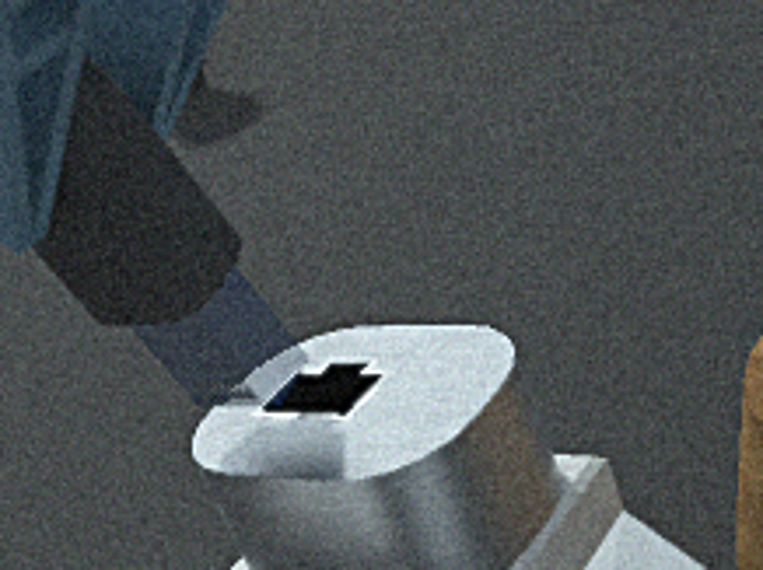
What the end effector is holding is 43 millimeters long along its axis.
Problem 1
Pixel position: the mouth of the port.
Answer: (321, 393)
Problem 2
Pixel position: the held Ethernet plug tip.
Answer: (254, 383)
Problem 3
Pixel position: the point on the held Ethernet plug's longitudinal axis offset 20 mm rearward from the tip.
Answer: (139, 247)
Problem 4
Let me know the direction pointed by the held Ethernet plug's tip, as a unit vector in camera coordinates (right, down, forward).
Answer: [0.61, 0.72, 0.33]
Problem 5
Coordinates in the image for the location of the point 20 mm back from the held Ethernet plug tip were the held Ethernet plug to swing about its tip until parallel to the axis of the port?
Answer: (175, 214)
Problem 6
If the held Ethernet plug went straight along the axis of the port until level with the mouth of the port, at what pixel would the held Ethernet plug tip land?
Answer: (274, 426)
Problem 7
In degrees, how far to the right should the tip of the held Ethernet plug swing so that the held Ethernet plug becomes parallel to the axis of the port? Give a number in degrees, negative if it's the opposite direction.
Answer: -13
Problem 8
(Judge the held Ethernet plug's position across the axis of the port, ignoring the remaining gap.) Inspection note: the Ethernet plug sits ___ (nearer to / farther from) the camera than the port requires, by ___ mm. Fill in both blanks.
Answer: Nearer to, 2.5 mm
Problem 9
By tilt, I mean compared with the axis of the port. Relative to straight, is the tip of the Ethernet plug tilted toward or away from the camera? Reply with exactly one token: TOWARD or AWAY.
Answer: AWAY
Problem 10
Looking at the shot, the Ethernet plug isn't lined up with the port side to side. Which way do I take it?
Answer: Right
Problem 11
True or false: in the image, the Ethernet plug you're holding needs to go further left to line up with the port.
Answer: False
